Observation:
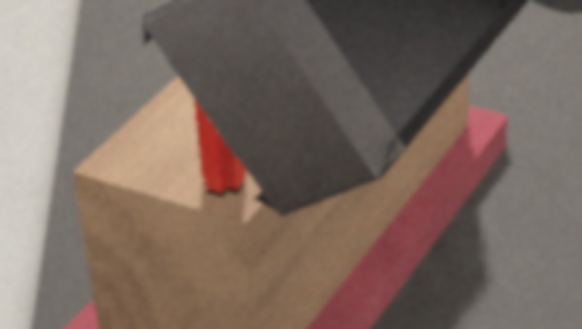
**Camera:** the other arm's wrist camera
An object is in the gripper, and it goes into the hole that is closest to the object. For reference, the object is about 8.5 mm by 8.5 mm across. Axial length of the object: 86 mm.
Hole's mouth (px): (224, 184)
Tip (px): (224, 179)
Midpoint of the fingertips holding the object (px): (205, 34)
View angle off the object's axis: 54 degrees
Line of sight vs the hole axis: 54 degrees
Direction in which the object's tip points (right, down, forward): [0.01, 0.82, 0.58]
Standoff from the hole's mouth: 1.2 mm
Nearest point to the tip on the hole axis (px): (223, 179)
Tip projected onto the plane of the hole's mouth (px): (224, 184)
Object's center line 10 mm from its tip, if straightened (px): (220, 140)
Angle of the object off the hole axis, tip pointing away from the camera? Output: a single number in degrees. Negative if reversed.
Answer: 0
